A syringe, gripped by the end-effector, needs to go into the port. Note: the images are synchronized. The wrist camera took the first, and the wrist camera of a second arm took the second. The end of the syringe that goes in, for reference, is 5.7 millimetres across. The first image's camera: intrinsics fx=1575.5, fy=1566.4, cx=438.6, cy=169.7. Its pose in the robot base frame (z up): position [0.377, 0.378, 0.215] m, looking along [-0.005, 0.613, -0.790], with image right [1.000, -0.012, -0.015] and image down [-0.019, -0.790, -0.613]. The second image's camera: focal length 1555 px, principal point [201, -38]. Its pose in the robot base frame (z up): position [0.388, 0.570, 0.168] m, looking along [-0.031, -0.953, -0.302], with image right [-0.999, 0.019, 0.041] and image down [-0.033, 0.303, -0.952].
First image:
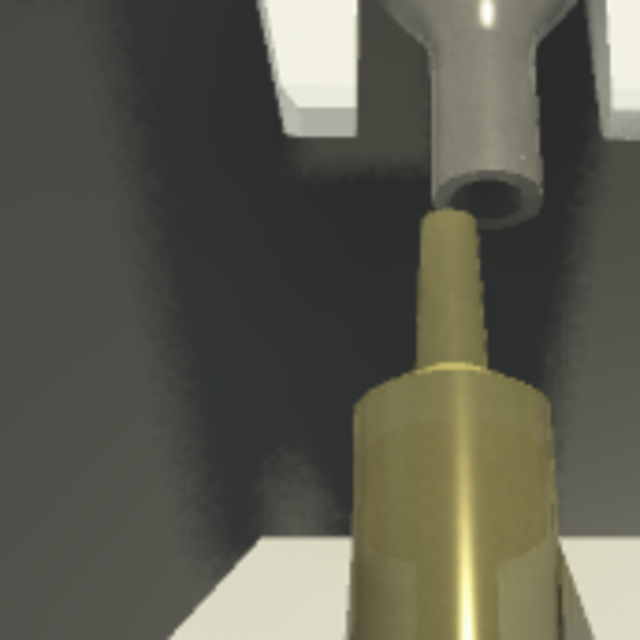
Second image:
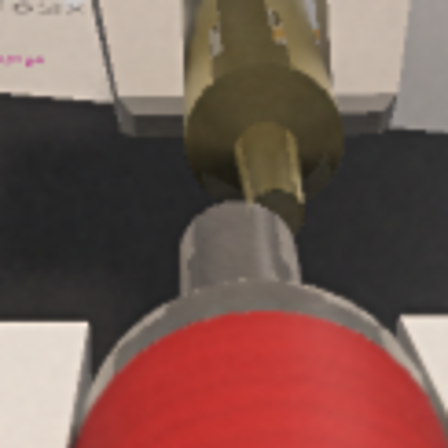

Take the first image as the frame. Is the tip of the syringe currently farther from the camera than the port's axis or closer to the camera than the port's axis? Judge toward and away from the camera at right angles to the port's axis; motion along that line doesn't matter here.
Closer

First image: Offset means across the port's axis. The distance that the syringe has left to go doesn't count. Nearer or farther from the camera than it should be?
nearer

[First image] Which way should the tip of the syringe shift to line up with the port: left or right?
Right

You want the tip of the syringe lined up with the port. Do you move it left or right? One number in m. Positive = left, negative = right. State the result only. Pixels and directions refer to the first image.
-0.0033
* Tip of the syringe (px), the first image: [448, 224]
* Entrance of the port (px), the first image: [487, 200]
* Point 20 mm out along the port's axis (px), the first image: [495, 414]
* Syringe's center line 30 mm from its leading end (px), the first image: [455, 575]
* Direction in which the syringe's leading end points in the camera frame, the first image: [-0.01, -0.82, 0.57]
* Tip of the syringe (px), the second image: [276, 215]
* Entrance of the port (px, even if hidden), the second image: [237, 256]
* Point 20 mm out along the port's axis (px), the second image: [228, 163]
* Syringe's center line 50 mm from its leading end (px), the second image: [246, 36]
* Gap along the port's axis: 0.0036 m
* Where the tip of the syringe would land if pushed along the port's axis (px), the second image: [280, 233]
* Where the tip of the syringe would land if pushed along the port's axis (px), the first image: [448, 188]

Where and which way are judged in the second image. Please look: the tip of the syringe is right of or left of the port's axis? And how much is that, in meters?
Right, 0.0036 m

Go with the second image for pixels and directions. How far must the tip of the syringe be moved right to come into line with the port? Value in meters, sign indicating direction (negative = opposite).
-0.0036
